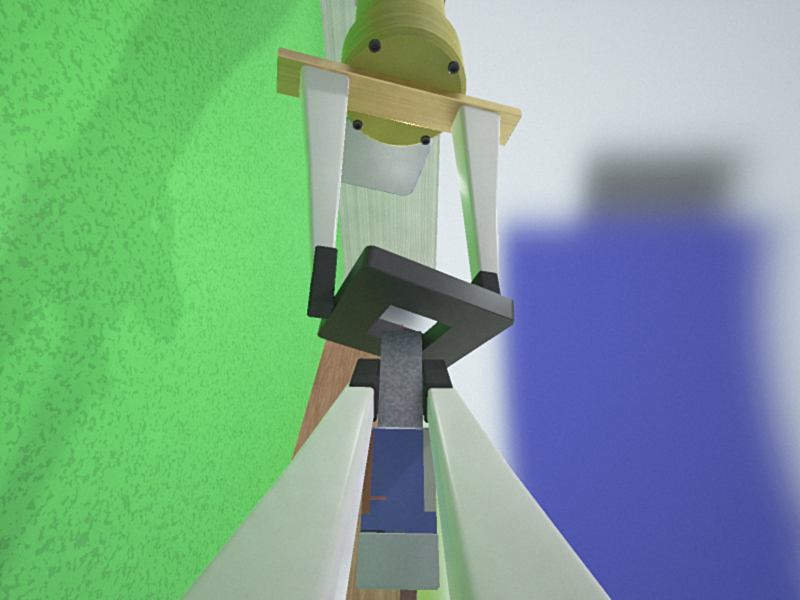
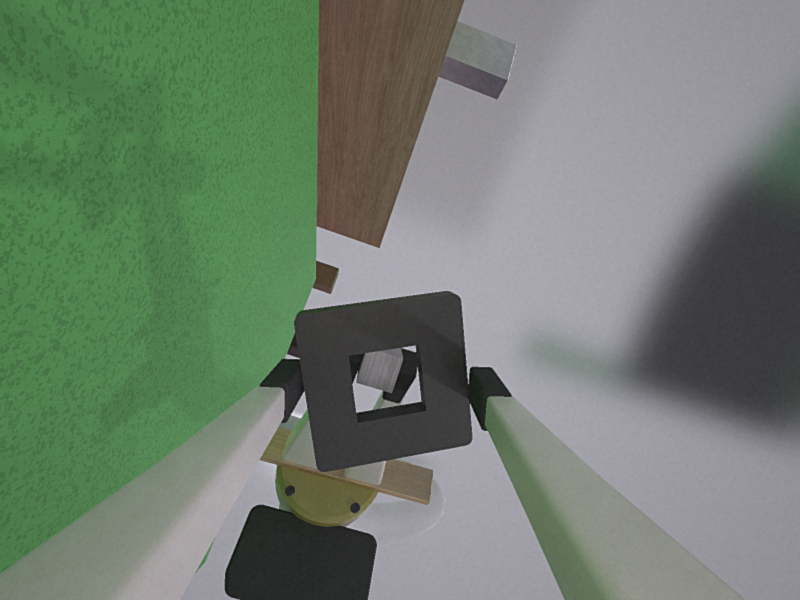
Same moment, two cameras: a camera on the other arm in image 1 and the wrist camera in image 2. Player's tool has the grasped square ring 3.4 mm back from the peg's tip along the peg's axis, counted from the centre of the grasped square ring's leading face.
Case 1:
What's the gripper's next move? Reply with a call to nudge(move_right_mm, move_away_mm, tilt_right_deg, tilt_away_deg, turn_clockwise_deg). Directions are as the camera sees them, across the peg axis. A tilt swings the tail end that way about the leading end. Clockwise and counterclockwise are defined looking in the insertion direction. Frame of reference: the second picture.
nudge(-1.7, -0.6, -6, -2, 24)

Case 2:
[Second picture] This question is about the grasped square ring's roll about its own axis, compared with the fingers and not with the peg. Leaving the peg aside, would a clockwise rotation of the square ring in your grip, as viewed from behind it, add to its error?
No

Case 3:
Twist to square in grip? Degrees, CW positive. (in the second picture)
+9.0°
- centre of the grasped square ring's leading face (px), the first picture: (407, 330)
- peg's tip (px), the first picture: (401, 340)
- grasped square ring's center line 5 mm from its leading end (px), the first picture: (409, 316)
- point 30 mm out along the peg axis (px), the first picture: (402, 261)
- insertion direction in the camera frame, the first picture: [-0.02, 0.84, -0.55]
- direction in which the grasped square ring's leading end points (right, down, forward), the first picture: [-0.13, 0.83, -0.54]
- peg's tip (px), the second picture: (379, 370)
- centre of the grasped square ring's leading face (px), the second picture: (385, 375)
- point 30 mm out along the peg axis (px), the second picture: (380, 408)
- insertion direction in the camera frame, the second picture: [-0.05, -0.13, 0.99]
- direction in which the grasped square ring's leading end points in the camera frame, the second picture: [-0.16, -0.16, 0.97]
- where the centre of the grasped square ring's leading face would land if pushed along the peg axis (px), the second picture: (385, 372)
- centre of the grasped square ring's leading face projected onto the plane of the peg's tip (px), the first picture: (407, 340)

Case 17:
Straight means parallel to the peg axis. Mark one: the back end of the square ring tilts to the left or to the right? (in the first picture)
right

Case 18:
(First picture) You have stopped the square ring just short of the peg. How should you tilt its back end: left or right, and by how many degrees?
Left, 6.4°

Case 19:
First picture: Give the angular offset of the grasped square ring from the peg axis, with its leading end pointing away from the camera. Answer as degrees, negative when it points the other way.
0.0
